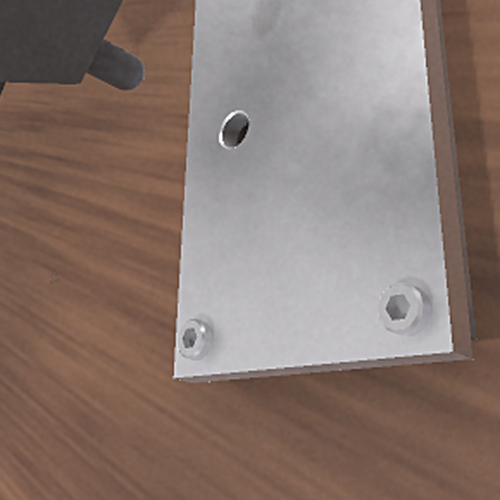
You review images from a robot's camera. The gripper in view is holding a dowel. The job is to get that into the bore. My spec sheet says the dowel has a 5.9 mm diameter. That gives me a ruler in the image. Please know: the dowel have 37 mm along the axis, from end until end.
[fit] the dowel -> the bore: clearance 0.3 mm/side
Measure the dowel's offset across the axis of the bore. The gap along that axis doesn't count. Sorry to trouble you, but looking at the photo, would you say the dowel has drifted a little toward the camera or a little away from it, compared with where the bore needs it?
toward
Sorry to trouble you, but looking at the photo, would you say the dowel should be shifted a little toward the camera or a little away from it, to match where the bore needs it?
away
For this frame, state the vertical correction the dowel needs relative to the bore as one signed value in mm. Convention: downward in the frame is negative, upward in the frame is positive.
-0.9 mm
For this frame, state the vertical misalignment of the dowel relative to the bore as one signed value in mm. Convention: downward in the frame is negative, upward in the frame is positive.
+0.9 mm
